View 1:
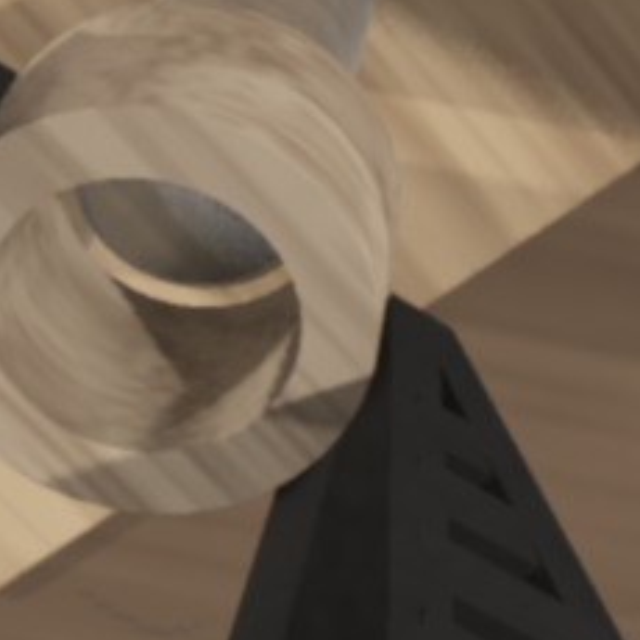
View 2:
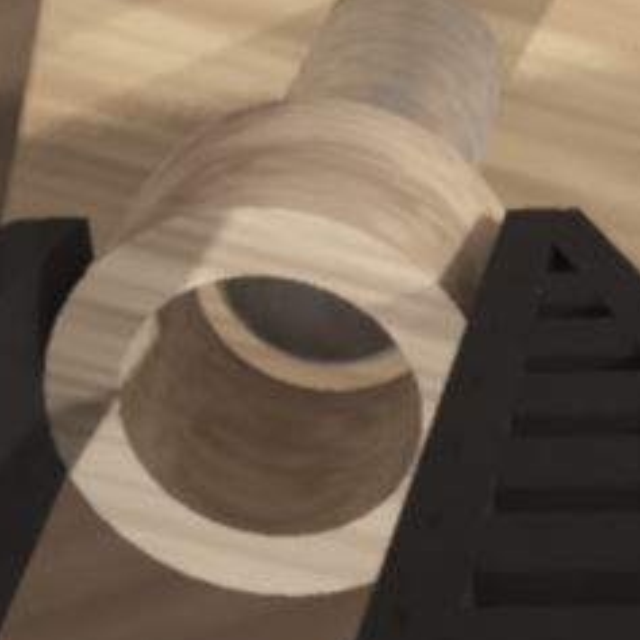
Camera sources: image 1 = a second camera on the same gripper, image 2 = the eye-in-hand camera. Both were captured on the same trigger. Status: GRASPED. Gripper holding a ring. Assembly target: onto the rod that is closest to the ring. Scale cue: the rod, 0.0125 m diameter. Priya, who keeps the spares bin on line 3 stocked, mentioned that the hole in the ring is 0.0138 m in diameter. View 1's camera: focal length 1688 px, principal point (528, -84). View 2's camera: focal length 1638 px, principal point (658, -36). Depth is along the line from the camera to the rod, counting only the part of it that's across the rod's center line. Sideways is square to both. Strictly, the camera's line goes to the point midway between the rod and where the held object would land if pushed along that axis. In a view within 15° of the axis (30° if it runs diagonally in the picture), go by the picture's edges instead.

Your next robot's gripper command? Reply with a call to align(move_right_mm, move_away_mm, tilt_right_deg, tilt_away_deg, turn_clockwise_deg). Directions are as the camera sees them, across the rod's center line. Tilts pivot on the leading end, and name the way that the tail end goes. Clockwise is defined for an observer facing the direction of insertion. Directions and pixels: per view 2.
align(-0.1, -0.2, 0, 0, 0)
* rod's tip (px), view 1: (194, 187)
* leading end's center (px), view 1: (196, 186)
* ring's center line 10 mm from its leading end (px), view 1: (151, 297)
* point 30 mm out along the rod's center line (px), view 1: (9, 631)
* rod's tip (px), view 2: (326, 270)
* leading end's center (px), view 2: (325, 275)
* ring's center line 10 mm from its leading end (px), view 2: (279, 388)
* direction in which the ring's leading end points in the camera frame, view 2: [0.02, -0.34, 0.94]
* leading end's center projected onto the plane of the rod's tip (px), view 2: (326, 273)
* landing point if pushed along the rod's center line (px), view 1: (197, 185)
